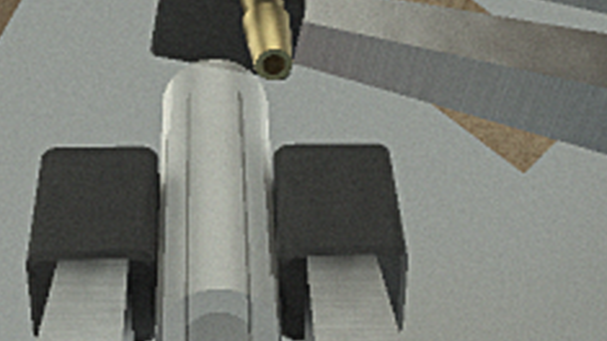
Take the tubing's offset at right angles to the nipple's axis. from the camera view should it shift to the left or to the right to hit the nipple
to the right
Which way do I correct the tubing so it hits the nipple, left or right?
right
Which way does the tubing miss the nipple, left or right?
left
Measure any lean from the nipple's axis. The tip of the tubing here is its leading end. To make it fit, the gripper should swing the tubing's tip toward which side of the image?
Left
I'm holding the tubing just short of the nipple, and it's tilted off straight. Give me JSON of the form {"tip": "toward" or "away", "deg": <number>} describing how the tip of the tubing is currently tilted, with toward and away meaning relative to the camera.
{"tip": "away", "deg": 4}
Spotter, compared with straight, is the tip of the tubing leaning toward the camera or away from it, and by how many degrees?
Away from the camera, 4°
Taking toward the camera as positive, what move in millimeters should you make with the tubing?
-2 mm
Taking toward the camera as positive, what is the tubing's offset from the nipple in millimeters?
2 mm
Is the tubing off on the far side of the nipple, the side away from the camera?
No
